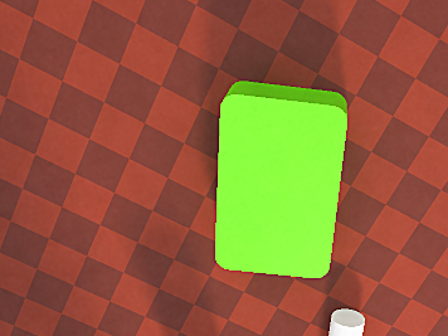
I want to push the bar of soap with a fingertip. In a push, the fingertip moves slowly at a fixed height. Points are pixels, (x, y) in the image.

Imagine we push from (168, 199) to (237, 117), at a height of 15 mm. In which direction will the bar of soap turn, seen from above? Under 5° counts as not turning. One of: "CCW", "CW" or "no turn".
CW
